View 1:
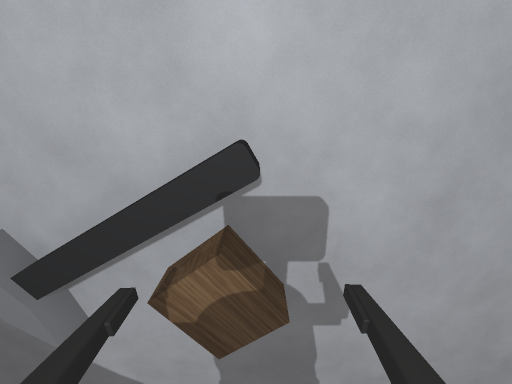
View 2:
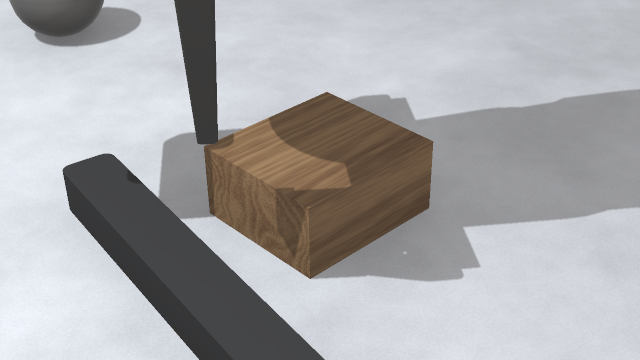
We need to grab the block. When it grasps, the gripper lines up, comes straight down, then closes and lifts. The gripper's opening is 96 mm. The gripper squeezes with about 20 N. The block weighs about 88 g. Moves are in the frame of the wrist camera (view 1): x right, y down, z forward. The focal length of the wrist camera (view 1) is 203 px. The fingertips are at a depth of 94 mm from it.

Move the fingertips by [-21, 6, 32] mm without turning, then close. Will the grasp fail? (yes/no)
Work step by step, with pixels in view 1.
Open fingertips: [134, 277] and [287, 274]
Their height above the table: 30 mm
Way in: clear.
The fingers overlap it by 3 mm from their tips.
They meet a corner or a slope.
That's too steep for friction to hold.
Answer: yes

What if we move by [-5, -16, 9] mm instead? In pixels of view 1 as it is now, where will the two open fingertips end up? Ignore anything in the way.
[138, 253] and [326, 250]

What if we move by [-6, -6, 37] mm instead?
[161, 255] and [309, 253]

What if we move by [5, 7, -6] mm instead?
[139, 315] and [360, 312]
